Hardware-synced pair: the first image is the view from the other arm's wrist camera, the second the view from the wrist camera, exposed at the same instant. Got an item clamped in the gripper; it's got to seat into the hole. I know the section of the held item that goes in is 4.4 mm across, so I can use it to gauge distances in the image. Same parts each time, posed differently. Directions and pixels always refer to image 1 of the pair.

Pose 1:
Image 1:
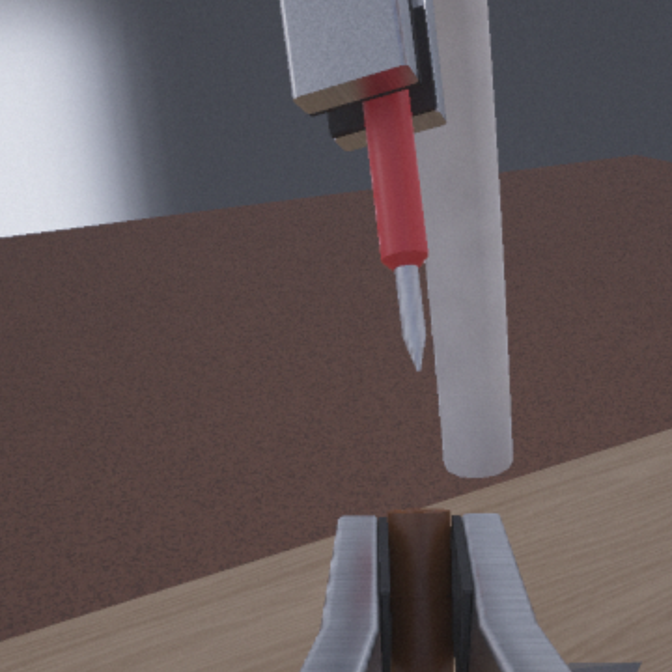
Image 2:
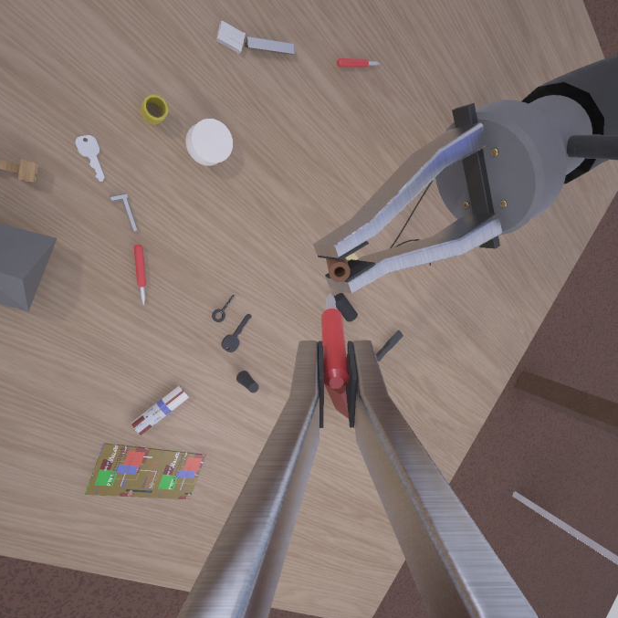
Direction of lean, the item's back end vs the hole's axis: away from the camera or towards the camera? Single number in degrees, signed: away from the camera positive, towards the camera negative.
4.0

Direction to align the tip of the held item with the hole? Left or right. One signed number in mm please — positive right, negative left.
-0.5

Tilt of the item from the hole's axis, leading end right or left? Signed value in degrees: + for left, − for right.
-5.7
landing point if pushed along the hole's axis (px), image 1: [421, 508]
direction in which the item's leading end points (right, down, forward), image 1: [0.12, 0.99, -0.07]

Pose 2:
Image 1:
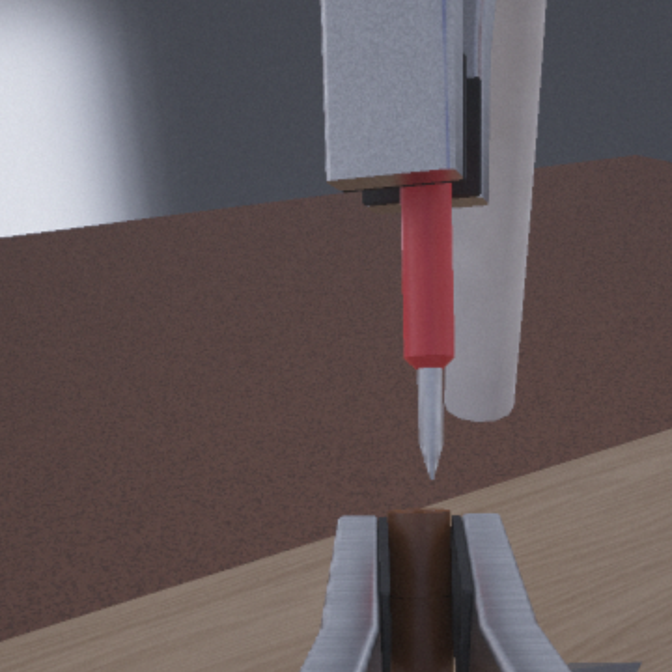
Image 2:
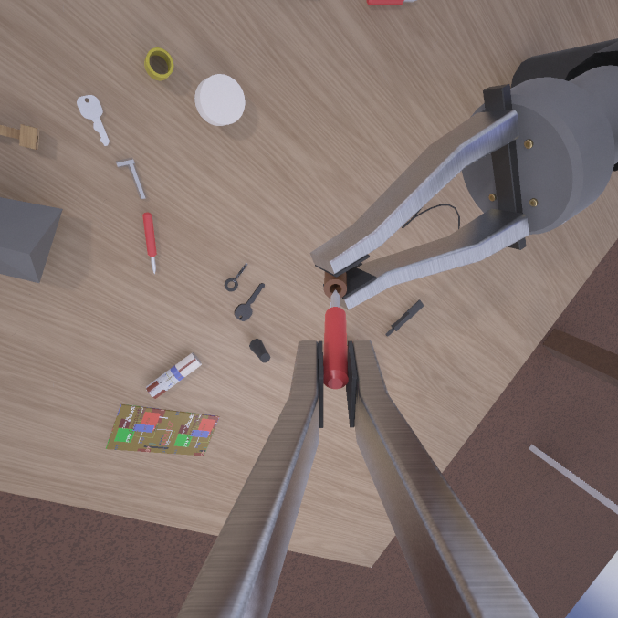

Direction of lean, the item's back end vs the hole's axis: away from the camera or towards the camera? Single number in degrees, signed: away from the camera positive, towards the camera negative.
0.0

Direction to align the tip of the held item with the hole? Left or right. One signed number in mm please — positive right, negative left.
-2.5

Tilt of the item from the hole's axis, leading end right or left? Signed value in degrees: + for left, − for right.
0.0
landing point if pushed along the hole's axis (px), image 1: [432, 510]
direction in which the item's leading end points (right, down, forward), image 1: [0.02, 1.00, 0.00]

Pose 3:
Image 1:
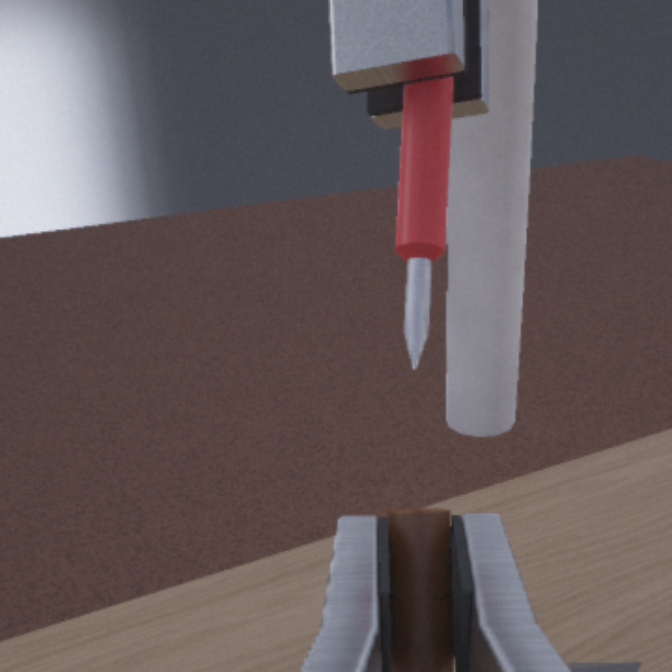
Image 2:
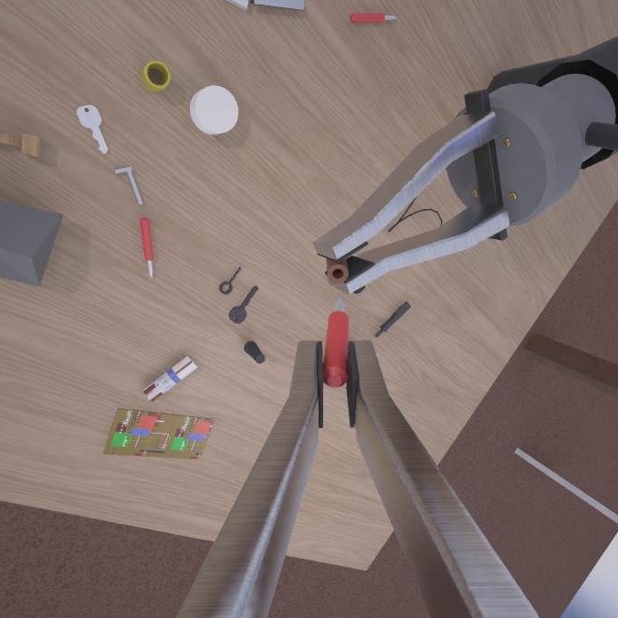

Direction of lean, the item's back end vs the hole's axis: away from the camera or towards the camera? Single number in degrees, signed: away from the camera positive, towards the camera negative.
4.0

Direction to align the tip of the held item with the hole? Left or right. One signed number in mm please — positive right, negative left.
0.3

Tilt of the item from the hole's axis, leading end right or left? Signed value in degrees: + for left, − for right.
4.0
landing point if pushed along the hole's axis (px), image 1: [417, 510]
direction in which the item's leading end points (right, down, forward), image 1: [-0.05, 1.00, -0.06]

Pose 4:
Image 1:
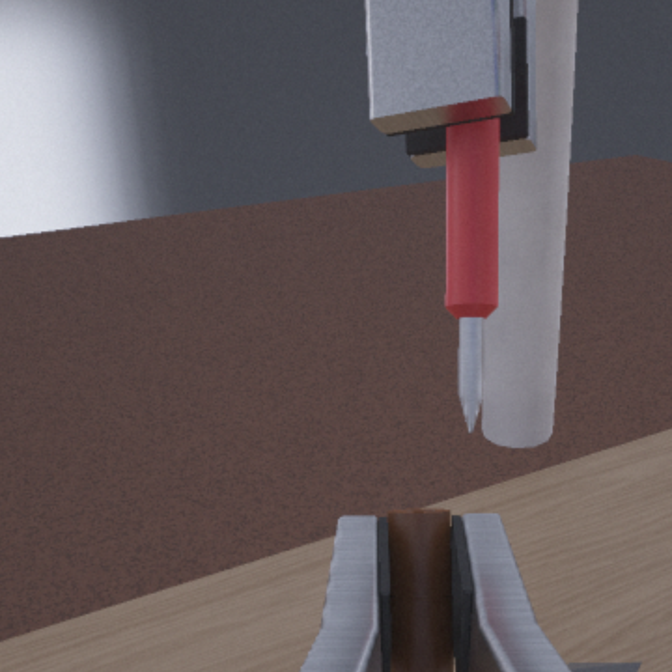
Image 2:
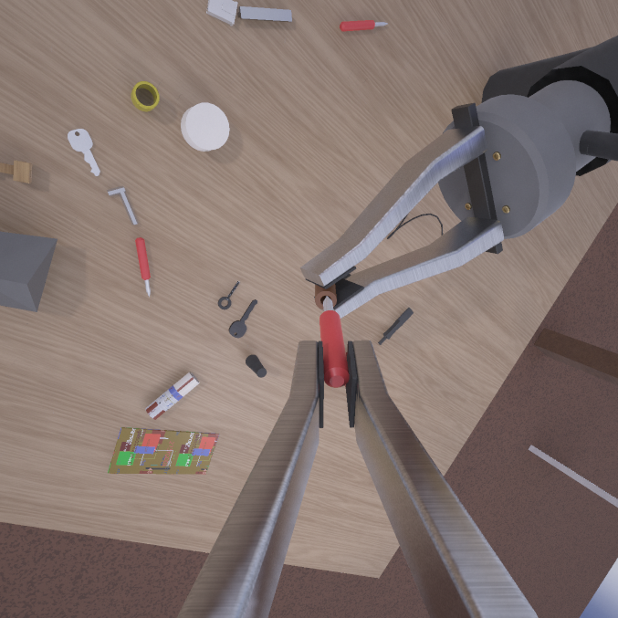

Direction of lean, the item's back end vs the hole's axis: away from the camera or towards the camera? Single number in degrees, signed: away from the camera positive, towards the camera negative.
-1.9

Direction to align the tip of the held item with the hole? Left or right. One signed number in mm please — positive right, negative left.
-9.5

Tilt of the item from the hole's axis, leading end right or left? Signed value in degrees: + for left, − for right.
1.5
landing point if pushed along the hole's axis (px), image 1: [472, 511]
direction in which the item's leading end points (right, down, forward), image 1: [0.00, 1.00, 0.04]

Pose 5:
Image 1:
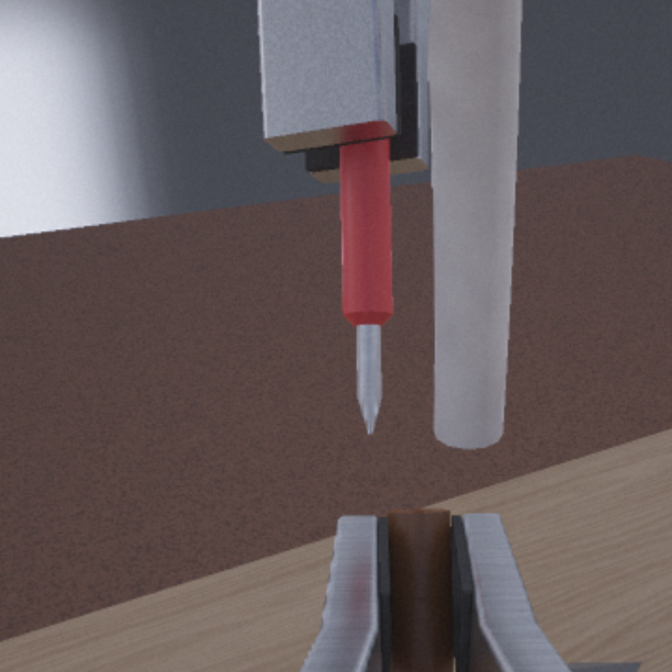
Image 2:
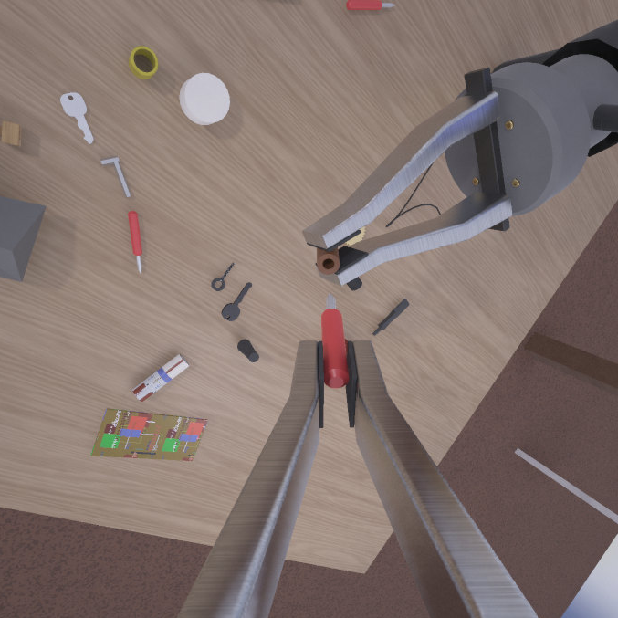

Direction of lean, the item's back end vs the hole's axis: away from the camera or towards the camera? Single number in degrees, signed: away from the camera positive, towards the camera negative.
0.0

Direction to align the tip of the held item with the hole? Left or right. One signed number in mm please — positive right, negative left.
8.5

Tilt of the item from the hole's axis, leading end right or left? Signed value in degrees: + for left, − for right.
0.0
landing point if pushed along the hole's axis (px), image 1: [372, 510]
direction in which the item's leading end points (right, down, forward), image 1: [0.02, 1.00, 0.00]

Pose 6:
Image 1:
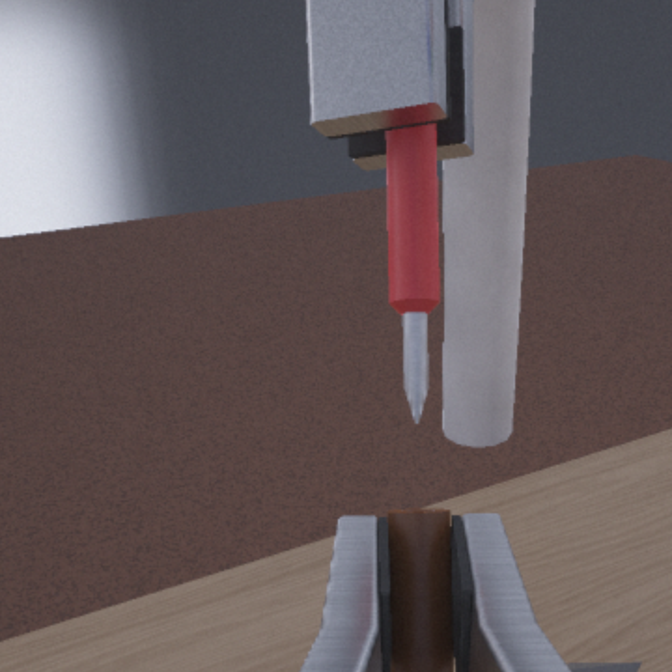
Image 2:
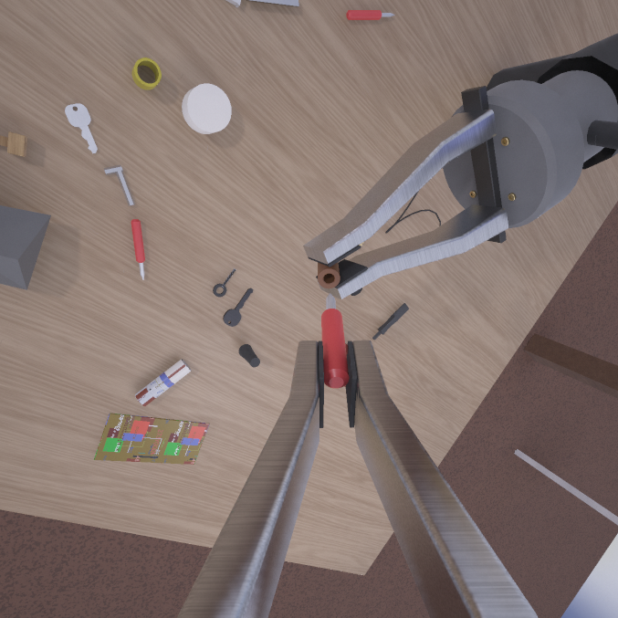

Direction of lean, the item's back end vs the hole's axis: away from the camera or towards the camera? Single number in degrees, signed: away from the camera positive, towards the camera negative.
0.0

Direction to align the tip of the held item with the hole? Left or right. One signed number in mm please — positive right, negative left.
0.0

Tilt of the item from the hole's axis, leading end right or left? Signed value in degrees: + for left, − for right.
0.0
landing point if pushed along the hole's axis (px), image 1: [418, 510]
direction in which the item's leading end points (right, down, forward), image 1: [0.02, 1.00, 0.00]
